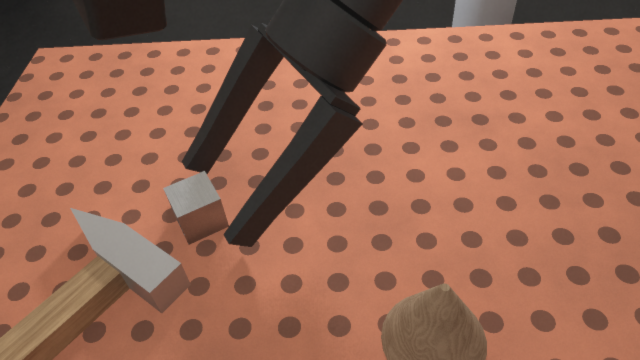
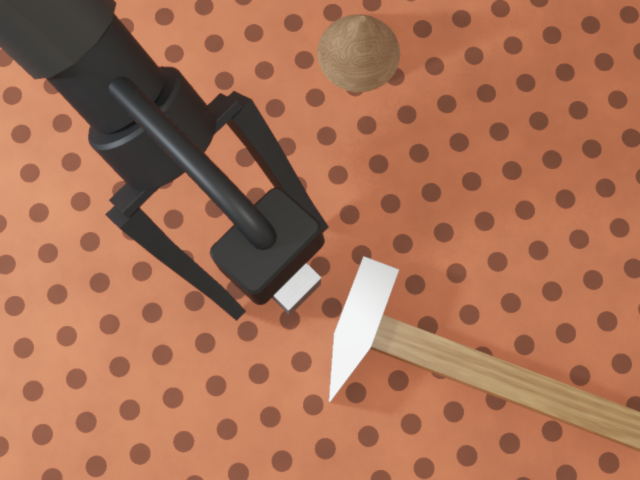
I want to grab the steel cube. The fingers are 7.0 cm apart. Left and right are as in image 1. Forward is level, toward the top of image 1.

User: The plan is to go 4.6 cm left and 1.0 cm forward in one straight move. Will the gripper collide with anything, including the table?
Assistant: Yes
